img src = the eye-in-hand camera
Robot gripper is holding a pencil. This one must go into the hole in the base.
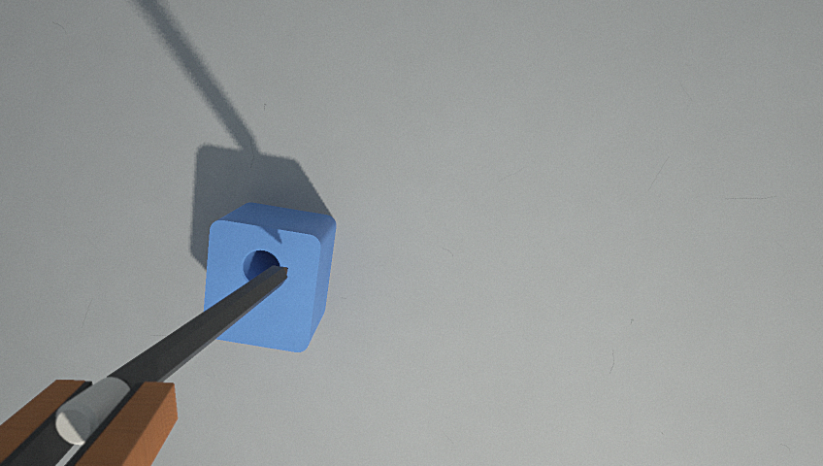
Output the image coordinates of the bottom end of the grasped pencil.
(287, 268)
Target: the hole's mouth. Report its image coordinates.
(261, 268)
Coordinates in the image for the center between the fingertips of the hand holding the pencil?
(117, 399)
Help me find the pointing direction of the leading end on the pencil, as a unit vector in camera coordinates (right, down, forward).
[0.09, -0.16, 0.98]
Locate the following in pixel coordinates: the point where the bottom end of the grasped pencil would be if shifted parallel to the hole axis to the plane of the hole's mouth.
(293, 260)
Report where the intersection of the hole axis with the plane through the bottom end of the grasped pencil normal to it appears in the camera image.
(253, 277)
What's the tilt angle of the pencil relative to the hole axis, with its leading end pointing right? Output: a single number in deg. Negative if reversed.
3
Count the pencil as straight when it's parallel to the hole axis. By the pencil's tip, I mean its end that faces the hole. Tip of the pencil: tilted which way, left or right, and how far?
3° to the right
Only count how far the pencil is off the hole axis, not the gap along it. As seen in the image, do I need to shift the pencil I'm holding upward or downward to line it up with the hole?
downward
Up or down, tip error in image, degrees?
Down 4°
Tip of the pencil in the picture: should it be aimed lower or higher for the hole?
higher
